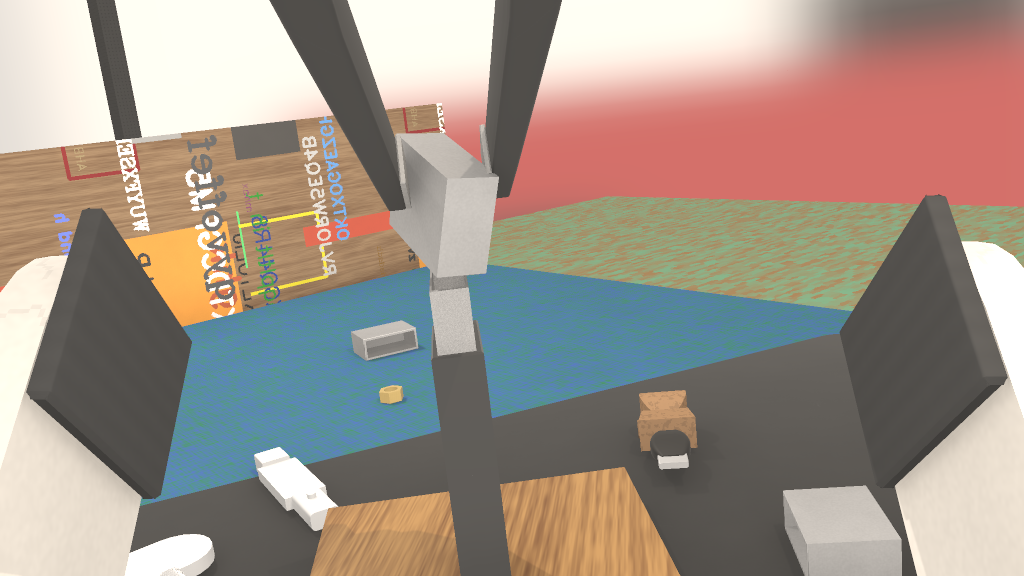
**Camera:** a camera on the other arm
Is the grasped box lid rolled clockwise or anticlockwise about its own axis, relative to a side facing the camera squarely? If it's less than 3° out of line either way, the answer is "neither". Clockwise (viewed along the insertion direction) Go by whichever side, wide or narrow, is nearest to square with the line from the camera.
Anticlockwise
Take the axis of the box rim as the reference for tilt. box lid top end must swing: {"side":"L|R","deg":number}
{"side":"L","deg":12}
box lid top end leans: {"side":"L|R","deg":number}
{"side":"R","deg":12}
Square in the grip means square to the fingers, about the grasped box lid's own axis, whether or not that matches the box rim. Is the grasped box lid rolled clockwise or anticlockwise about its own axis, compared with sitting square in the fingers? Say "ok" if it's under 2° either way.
Anticlockwise
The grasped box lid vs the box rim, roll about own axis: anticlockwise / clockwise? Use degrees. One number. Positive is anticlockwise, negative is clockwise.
22
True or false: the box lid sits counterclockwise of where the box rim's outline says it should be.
True.
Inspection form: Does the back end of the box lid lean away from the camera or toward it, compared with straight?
The back end leans 15° toward the camera.
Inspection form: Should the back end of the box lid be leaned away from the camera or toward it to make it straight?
The back end should be leaned 15° away from the camera.
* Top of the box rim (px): (448, 277)
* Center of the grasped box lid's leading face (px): (435, 248)
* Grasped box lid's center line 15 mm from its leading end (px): (440, 202)
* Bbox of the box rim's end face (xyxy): [429, 265, 468, 292]
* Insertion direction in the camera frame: [0.11, 0.97, 0.21]
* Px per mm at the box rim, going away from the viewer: 0.6
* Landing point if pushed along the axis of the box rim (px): (439, 278)
